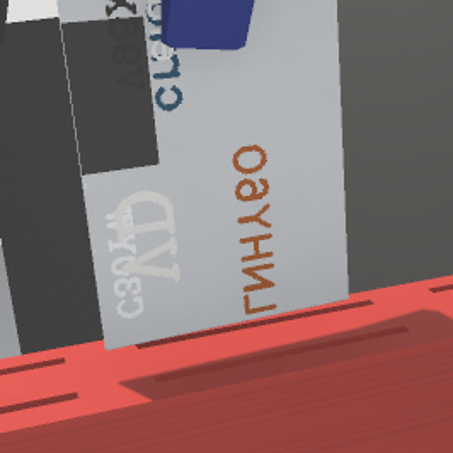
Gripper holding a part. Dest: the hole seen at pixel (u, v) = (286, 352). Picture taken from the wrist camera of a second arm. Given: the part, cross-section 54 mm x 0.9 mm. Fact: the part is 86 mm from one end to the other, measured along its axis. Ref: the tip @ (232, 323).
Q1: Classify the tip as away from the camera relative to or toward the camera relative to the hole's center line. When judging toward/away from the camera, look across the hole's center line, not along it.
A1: Away
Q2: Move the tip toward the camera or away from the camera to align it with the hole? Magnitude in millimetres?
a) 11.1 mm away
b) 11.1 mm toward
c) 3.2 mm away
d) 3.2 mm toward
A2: d
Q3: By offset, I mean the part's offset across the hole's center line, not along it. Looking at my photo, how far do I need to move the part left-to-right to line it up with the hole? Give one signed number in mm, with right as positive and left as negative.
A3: +10.8 mm
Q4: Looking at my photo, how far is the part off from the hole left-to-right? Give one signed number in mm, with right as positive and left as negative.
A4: -10.8 mm
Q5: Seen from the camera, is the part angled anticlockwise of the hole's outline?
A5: Yes
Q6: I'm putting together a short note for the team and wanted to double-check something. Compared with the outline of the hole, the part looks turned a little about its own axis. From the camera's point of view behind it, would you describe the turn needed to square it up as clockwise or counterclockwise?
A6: Clockwise
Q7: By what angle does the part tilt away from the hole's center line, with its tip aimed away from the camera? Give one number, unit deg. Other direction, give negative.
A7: 0
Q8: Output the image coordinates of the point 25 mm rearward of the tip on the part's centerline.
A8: (222, 208)
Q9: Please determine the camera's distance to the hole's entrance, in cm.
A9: 20.6 cm
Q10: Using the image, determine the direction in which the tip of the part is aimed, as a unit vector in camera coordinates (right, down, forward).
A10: [0.05, 0.93, 0.36]
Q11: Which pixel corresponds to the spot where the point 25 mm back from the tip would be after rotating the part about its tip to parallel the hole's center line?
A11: (222, 208)
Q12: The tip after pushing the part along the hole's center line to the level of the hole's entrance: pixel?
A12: (235, 350)
